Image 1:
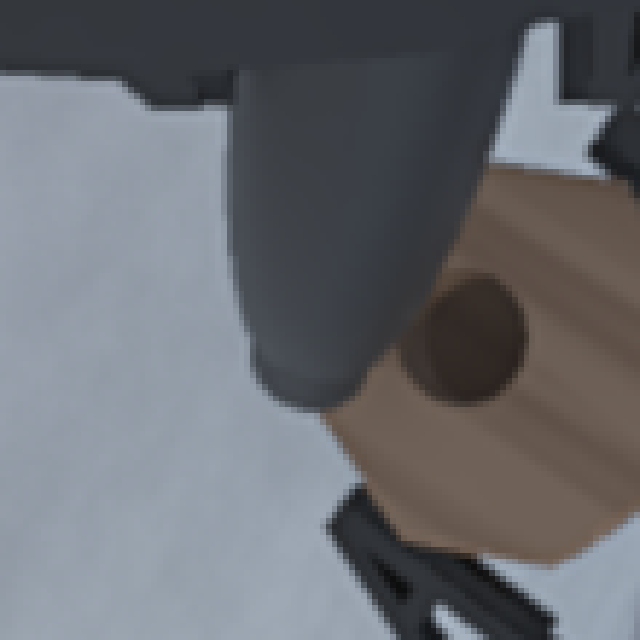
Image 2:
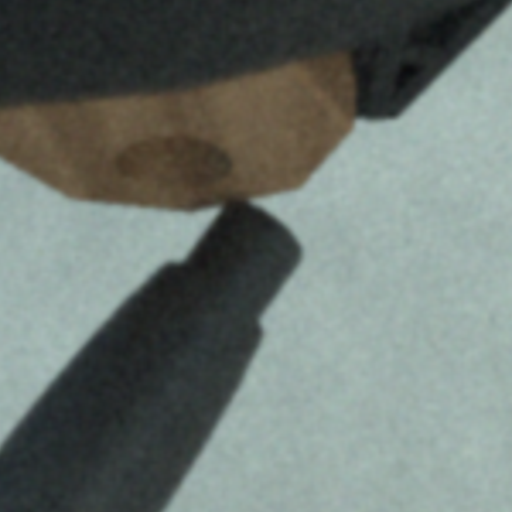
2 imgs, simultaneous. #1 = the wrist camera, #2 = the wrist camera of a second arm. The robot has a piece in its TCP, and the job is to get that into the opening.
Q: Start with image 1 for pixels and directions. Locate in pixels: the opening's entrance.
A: [461, 337]

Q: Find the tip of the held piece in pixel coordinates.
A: [308, 359]

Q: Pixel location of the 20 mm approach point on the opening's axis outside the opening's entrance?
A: [400, 329]

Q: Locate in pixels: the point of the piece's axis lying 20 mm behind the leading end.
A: [333, 247]

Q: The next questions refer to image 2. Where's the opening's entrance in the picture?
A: [173, 163]

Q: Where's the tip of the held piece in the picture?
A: [265, 230]

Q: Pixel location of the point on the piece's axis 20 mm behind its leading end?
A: [162, 371]

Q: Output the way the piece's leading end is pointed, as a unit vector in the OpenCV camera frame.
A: [0.57, -0.81, 0.15]

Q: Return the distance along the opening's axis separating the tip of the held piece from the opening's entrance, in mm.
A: 3.8

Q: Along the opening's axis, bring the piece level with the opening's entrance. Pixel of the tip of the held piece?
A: [264, 198]

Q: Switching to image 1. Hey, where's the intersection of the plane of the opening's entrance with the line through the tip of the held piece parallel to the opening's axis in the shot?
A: [322, 360]

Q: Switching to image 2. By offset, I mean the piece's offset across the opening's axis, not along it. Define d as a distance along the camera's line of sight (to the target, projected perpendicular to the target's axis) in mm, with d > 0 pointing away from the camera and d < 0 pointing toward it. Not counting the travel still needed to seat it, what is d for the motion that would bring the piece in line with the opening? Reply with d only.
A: -9.1

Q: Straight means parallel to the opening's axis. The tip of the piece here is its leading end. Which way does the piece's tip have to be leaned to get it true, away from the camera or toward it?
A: Toward

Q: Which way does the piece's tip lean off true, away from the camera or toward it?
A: Away

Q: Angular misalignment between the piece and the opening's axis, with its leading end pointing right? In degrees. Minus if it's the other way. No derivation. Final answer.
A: +35

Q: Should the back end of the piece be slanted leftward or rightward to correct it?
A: It should be slanted rightward.

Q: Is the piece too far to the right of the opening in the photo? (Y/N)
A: Y

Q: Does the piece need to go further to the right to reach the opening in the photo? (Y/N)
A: N

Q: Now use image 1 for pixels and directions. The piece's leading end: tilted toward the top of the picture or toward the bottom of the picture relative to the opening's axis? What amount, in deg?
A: 27 degrees down
